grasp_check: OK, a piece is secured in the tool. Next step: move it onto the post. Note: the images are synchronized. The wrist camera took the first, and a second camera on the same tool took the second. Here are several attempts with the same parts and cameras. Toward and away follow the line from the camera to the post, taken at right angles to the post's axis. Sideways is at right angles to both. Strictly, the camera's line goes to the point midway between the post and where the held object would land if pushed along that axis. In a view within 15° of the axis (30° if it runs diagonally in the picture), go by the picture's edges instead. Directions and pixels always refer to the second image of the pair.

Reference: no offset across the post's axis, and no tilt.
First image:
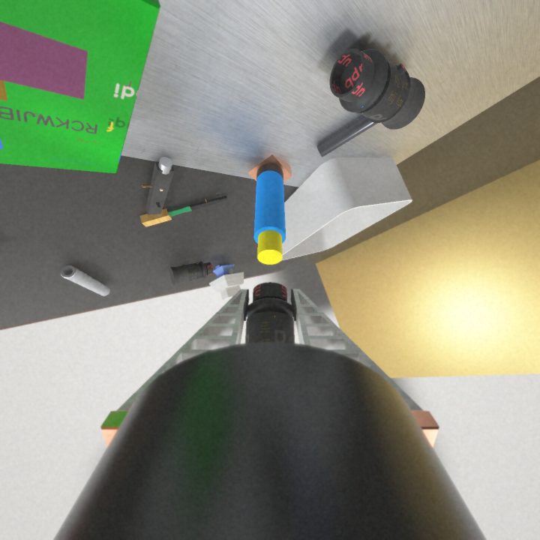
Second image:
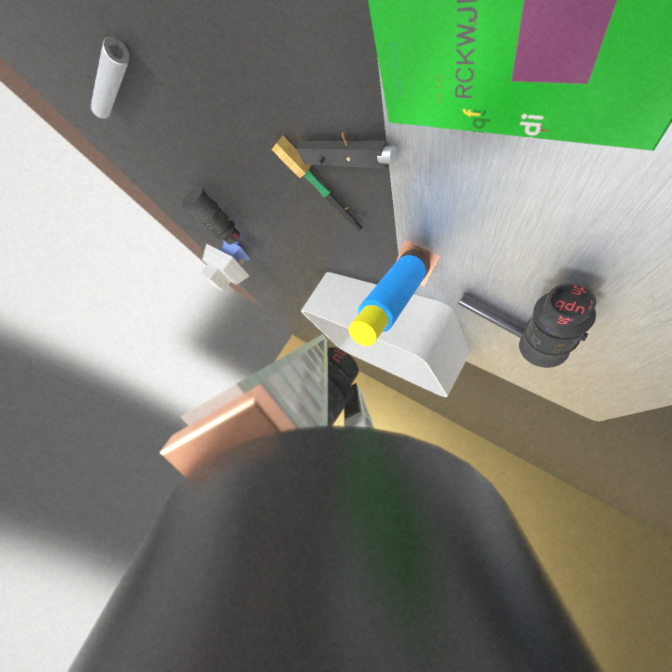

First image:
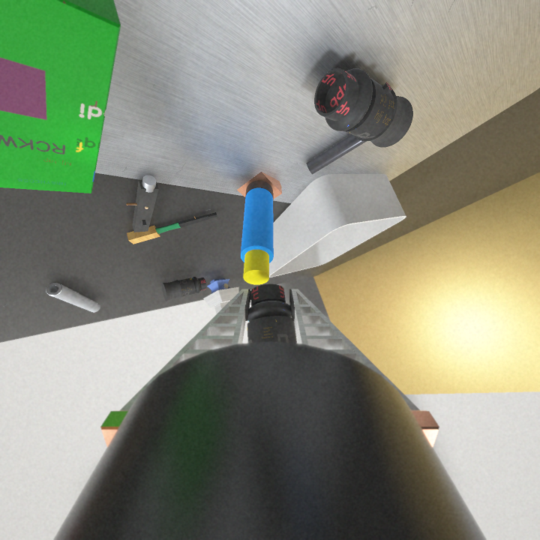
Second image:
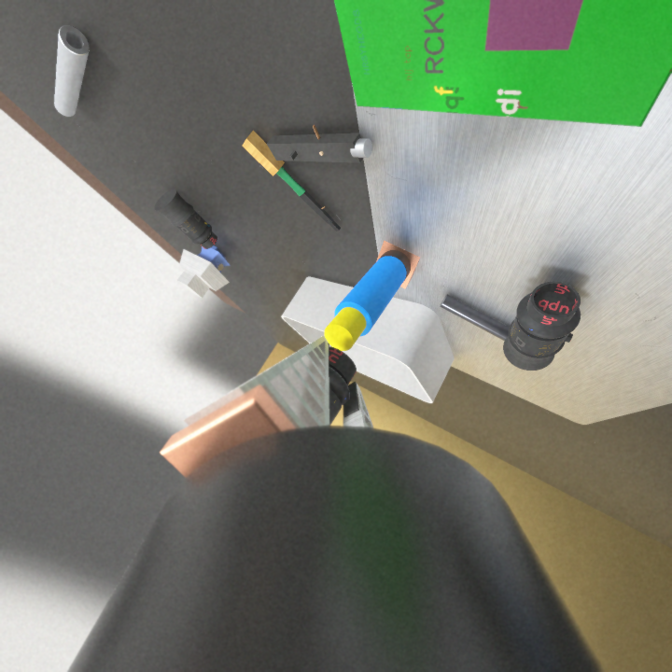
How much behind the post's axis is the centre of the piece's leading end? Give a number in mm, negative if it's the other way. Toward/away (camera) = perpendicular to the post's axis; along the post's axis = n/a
+2.1

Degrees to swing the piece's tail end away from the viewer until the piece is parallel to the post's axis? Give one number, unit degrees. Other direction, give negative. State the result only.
-11

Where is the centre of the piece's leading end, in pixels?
(338, 361)

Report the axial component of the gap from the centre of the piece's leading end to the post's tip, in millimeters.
11.6

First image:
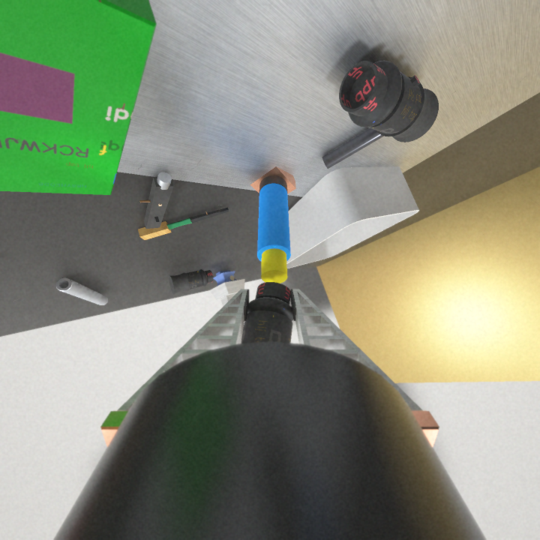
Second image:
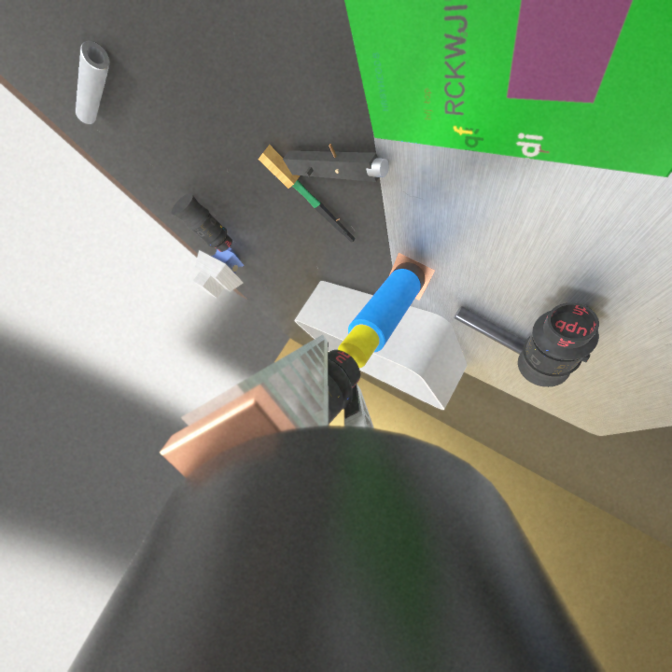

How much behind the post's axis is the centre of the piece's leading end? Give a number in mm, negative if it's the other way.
-0.1

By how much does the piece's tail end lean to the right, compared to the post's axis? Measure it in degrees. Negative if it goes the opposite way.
-7

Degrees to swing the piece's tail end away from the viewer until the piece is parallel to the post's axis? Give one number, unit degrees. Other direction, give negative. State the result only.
+5

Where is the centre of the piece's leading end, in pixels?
(342, 367)

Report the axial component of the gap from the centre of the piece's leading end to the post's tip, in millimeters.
10.3

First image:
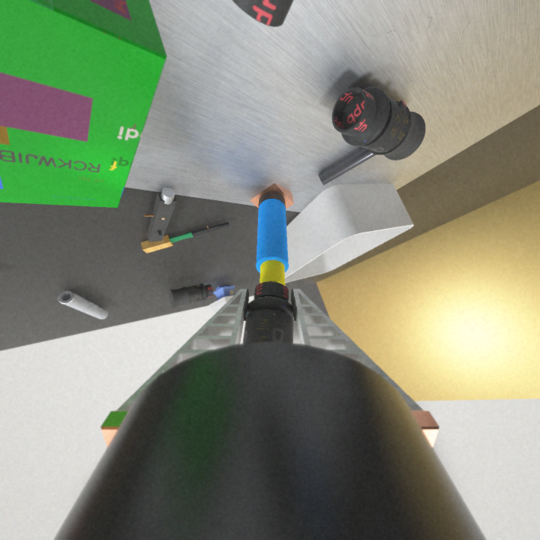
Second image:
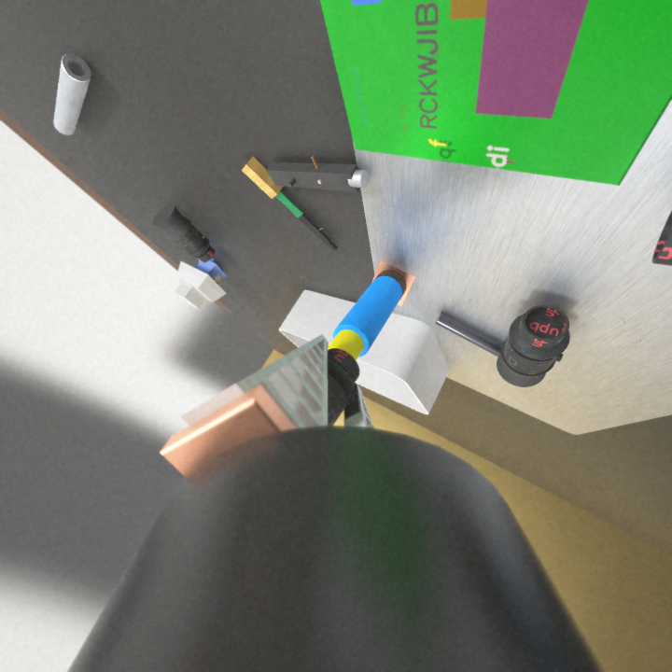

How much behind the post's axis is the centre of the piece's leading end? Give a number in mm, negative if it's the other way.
-7.1

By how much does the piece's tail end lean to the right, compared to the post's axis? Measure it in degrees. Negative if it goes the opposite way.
-4

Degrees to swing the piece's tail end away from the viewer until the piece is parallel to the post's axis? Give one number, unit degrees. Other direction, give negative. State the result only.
+1

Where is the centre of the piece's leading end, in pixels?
(341, 365)

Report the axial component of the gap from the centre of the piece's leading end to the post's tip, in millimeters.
7.4

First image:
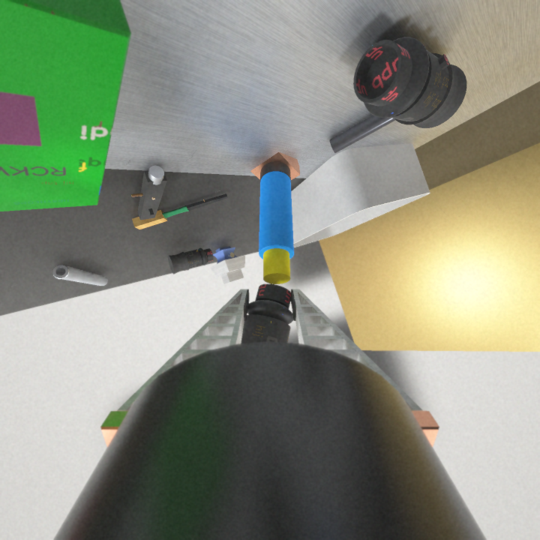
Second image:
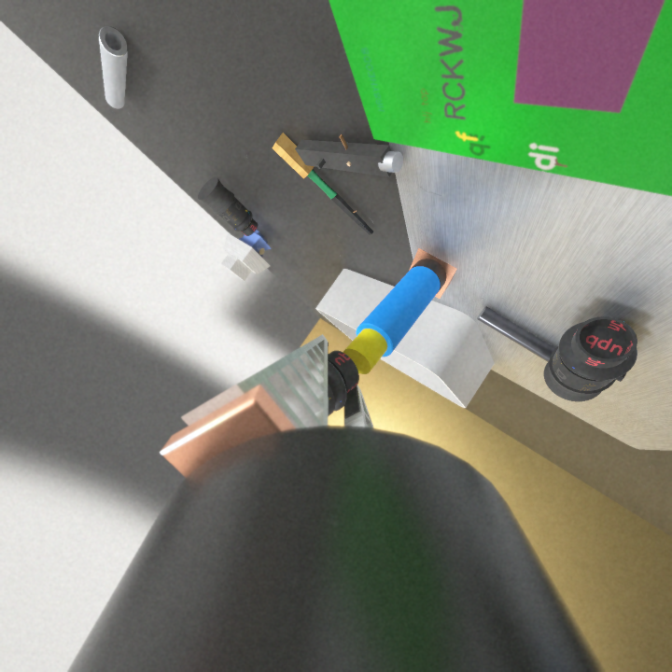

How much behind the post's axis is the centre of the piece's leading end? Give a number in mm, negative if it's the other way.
+3.2

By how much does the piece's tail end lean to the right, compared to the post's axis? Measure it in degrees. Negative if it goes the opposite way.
-12

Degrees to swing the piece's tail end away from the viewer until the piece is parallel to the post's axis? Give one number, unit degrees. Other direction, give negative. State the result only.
+6

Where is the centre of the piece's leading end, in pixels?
(343, 369)

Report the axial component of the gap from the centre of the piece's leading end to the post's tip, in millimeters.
6.8

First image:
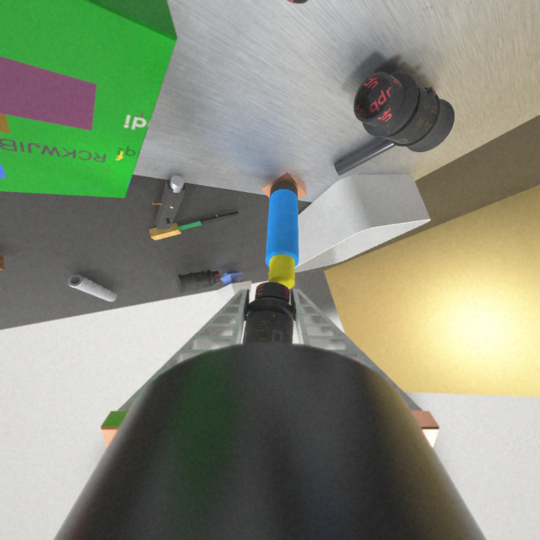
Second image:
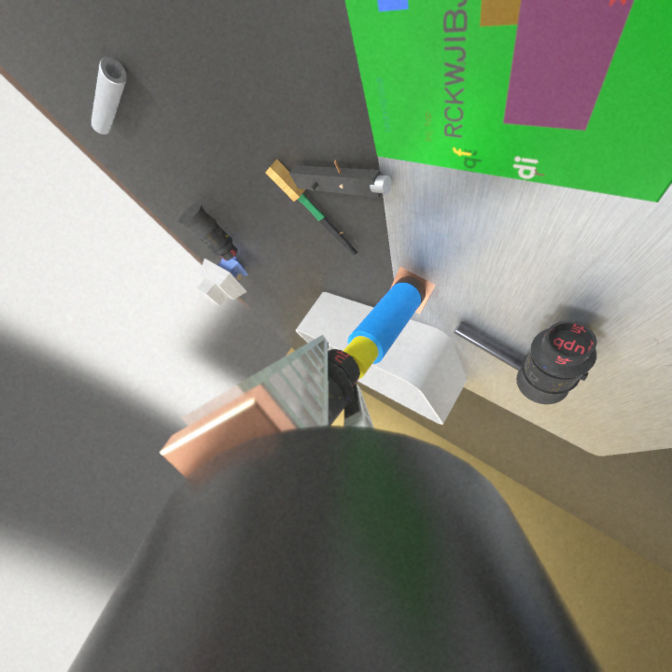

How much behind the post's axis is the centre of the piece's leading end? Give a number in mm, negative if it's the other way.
-4.9

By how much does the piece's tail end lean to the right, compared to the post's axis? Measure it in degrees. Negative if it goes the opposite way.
-2

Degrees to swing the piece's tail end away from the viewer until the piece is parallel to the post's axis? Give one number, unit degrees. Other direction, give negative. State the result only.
+2

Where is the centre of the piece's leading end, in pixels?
(341, 366)

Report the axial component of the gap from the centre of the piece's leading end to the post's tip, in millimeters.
7.5
